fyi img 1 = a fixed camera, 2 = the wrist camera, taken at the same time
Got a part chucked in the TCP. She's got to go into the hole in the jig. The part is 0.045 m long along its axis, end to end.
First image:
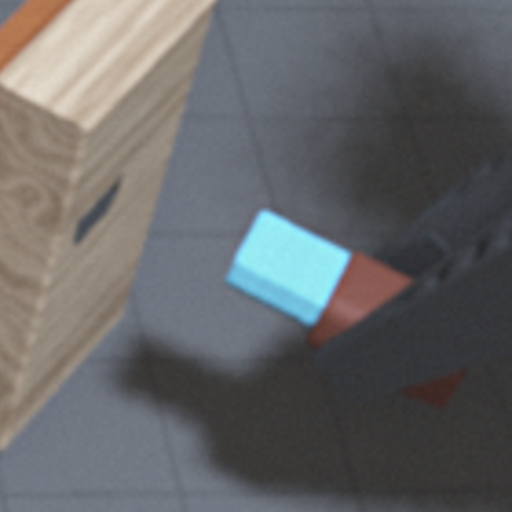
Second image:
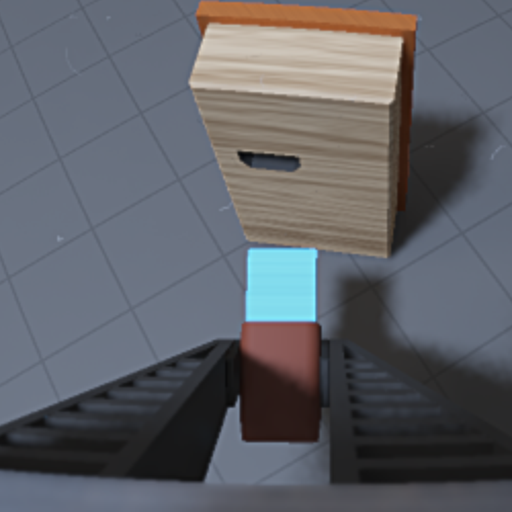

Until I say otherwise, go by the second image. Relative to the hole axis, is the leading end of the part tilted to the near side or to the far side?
Near side
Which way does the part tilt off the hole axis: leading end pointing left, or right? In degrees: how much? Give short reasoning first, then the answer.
Leading end at (283, 253)
30 mm back along its center line: (281, 377)
If it were straight, that would be at (258, 372)
The difference has a component of 23.3 px right
At about 4.36 px/mm, that's 23.3 / 4.36 = 5.3 mm
Its back end leans asin(5.3 / 30) = 10° that way, so its leading end points left
Answer: 10° left
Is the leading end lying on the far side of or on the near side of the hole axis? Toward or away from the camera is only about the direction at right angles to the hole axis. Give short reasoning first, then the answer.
The second image: leading end at (283, 253), hole at (269, 161)
The first image: leading end at (240, 250), hole at (96, 213)
Let g be the gap along the axis, d the offset away from the second image's camera, and s the offset to the right in the second image
s ≈ 8.2 mm
In the second image it looks 20.8 mm out along the axis: 0.87 g + 0.5 d - 0.01 s = 20.8
In the first image it looks -6.2 mm across the axis (down is positive): 0.86 d - 0.52 s = -6.2
Solving: g = 25.3 mm, d = -2.3 mm
Answer: Near side
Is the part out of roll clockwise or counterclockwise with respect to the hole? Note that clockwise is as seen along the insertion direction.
Clockwise
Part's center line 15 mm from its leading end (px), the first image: (315, 289)
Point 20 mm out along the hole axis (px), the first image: (191, 264)
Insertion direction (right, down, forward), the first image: [-0.81, -0.50, 0.29]
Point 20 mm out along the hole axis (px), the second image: (253, 230)
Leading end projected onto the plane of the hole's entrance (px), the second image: (301, 164)
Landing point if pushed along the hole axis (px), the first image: (119, 186)
